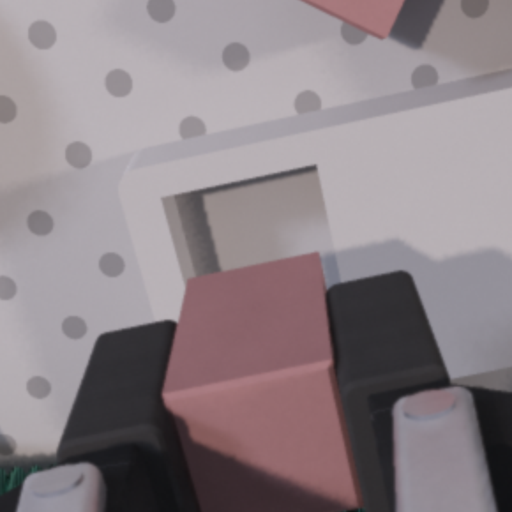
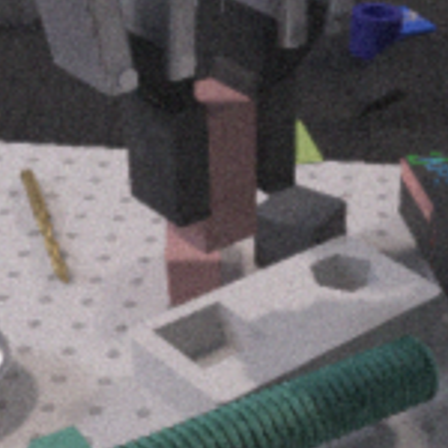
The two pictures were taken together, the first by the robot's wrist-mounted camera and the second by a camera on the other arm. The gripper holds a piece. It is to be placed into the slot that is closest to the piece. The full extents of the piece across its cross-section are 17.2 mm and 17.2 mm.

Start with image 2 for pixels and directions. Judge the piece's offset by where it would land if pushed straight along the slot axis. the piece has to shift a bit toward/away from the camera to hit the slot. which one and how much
toward, 1.3 mm
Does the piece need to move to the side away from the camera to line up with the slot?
No
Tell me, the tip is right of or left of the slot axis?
right
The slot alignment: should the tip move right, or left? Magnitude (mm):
1.7 mm left
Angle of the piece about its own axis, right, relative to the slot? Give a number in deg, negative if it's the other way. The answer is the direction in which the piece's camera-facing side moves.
0.0
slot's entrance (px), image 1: (256, 256)
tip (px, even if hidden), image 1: (267, 324)
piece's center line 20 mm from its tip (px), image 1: (266, 386)
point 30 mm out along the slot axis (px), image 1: (252, 324)
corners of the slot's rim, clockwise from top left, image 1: (160, 197), (316, 164), (347, 311), (199, 342)
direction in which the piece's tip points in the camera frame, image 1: [-0.04, -0.42, 0.91]
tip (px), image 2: (211, 233)
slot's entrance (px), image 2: (211, 334)
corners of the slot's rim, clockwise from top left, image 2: (151, 330), (218, 300), (270, 337), (203, 370)
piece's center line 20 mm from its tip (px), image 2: (208, 163)
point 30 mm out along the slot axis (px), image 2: (205, 241)
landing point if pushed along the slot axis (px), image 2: (216, 331)
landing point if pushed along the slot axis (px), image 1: (269, 253)
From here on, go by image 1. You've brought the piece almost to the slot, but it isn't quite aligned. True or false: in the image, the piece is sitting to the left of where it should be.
False
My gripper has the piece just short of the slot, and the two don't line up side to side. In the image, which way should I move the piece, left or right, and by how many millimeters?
Left, 2.0 mm
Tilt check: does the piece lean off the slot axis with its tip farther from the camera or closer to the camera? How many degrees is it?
0.0°
